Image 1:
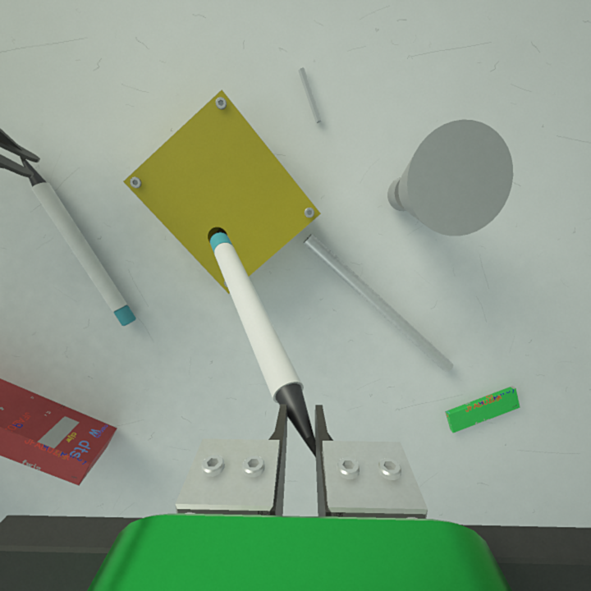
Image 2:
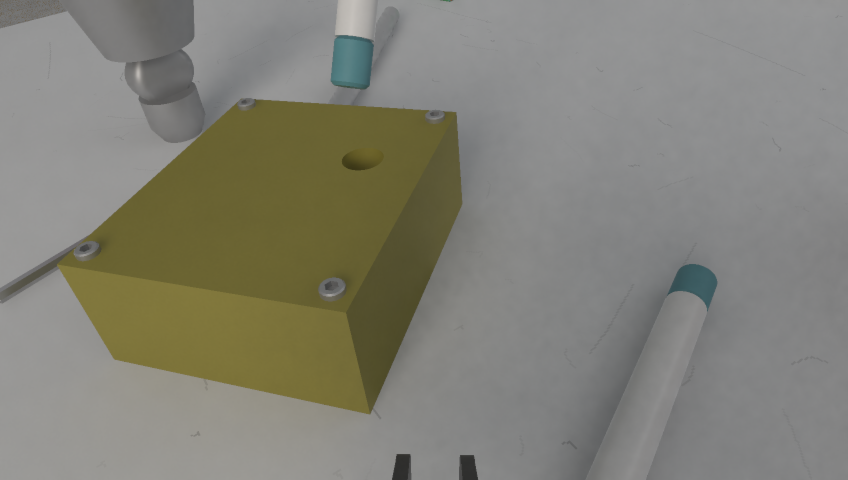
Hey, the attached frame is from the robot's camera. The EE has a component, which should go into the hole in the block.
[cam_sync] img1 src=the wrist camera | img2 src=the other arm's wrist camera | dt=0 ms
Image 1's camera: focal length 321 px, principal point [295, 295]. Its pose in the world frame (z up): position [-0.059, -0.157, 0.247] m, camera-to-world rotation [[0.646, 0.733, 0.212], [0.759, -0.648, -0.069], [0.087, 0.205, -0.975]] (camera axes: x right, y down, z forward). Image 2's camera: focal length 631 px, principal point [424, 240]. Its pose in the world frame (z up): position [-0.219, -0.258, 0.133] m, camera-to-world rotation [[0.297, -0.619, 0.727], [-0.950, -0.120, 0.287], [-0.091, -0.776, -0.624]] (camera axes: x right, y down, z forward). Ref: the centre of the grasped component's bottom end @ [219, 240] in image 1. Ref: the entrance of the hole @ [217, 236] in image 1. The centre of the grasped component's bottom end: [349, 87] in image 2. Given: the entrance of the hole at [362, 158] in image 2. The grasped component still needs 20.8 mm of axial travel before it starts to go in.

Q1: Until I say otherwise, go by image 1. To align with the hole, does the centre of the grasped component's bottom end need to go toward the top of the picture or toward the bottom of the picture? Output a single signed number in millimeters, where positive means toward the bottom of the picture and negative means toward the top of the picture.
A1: -1.6
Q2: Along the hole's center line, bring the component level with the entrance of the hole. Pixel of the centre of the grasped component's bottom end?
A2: [224, 239]
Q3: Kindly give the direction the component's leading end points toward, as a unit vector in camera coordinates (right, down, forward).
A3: [-0.38, -0.59, 0.71]
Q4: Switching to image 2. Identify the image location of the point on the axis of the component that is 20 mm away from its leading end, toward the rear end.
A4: [357, 12]
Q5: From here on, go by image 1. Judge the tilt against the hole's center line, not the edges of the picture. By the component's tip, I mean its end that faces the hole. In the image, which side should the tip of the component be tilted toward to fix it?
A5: Right
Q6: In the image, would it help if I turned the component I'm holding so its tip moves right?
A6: Yes
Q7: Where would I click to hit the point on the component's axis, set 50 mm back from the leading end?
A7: [242, 290]
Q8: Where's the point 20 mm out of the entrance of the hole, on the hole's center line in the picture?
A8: [212, 237]
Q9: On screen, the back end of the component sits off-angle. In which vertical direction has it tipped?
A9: Down
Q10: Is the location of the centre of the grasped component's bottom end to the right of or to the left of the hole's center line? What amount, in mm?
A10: right, 4.0 mm
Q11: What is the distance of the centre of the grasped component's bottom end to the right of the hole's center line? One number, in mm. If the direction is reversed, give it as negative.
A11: +4.0
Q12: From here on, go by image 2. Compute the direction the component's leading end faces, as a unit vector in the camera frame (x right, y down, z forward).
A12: [-0.12, 0.98, 0.16]
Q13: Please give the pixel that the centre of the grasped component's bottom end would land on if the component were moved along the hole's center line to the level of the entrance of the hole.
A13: [361, 151]
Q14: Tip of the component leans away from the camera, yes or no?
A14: No
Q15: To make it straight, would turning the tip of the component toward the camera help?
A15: No
